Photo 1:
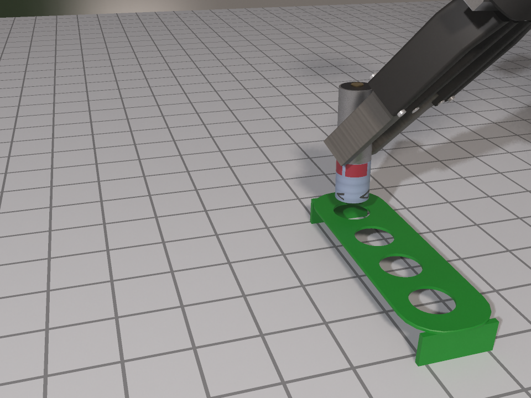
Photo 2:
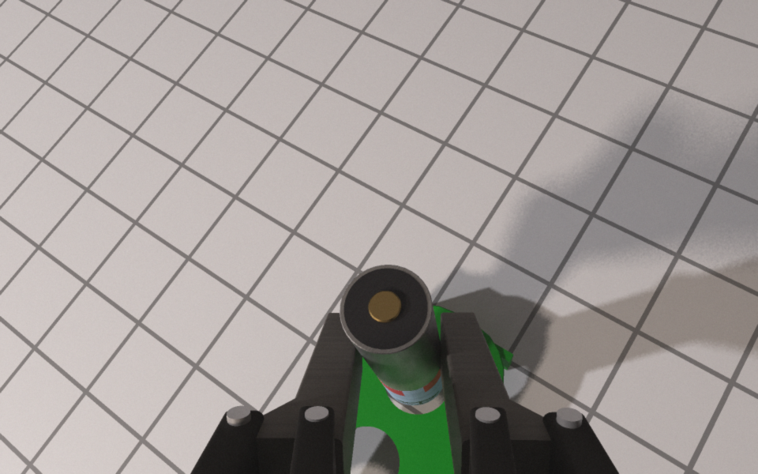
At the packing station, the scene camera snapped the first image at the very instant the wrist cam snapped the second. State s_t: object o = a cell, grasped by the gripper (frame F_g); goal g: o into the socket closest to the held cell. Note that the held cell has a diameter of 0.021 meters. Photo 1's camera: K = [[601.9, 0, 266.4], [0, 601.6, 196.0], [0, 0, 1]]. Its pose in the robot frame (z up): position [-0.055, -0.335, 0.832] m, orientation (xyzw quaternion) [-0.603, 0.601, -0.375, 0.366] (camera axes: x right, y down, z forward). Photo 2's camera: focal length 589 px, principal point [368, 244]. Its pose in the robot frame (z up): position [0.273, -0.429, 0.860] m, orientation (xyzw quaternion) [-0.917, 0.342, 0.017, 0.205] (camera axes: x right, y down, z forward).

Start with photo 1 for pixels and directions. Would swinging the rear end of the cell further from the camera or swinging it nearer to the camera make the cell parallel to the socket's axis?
nearer
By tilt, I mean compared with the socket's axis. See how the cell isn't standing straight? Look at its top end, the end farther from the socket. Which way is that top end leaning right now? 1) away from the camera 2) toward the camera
1
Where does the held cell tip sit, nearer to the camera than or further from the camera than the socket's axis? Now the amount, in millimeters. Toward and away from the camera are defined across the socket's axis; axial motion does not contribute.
0.3 mm further
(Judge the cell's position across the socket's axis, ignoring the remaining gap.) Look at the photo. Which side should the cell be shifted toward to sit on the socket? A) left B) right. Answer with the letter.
B
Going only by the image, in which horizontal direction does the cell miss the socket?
Leftward
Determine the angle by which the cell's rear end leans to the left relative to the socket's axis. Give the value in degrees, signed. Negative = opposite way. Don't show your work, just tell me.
+2.0
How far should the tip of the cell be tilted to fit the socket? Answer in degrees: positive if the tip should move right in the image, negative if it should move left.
-2.0°
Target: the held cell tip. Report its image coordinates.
[351, 196]
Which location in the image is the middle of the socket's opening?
[351, 210]
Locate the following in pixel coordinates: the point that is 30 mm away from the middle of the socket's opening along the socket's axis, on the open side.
[355, 167]
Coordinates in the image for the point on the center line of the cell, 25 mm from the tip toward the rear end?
[353, 159]
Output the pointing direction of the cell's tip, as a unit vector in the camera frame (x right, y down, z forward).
[0.02, 0.91, 0.42]
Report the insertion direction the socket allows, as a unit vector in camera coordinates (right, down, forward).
[-0.01, 0.89, 0.45]
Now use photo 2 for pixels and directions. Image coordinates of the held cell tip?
[414, 373]
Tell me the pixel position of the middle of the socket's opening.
[417, 379]
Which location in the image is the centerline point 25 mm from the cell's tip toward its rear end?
[406, 355]
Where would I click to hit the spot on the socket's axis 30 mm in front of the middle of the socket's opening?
[407, 364]
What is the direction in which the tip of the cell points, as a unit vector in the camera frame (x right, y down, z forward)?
[0.16, 0.41, 0.90]
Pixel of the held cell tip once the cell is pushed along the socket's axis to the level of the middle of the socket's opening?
[417, 377]
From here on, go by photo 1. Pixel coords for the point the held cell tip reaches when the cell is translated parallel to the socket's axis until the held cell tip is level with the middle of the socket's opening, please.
[350, 210]
